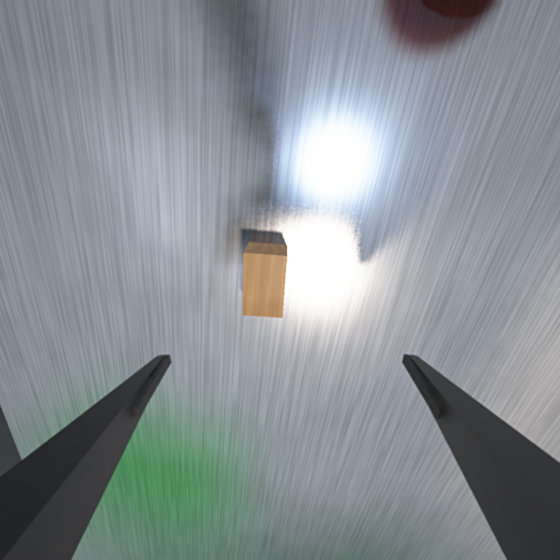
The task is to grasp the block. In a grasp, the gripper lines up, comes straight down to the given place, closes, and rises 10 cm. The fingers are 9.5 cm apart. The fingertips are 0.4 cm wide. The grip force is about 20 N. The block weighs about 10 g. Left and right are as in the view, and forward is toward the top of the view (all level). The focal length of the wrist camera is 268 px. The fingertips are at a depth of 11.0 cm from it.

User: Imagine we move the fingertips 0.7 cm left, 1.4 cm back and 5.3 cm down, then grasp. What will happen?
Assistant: The fingers miss it, and close on air.
